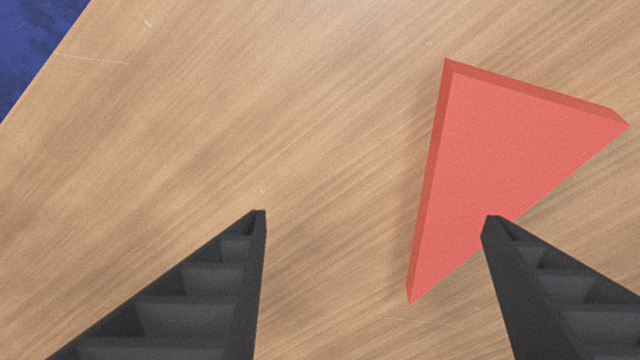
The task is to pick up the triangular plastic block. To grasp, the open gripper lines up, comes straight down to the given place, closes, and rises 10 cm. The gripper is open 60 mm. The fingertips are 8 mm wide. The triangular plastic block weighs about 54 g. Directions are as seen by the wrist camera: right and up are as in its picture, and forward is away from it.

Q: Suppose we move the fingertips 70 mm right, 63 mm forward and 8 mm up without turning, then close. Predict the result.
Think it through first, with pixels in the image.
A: Open fingertips: (452, 187) and (594, 190)
Their height above the table: 11 mm
Way in: a finger hits the triangular plastic block at (451, 198).
Answer: A finger hits the triangular plastic block on the way in.
